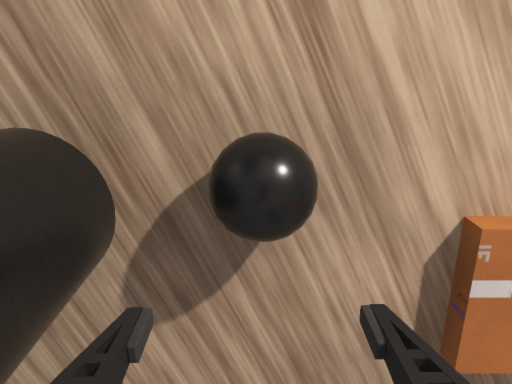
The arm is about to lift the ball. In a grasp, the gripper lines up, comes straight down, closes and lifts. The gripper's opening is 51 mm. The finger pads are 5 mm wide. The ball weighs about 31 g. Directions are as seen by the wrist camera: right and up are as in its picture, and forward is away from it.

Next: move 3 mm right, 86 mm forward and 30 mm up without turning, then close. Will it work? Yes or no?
Yes

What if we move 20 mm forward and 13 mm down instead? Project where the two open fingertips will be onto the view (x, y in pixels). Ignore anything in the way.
(171, 338) and (341, 336)

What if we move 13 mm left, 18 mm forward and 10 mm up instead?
(125, 263) and (299, 260)
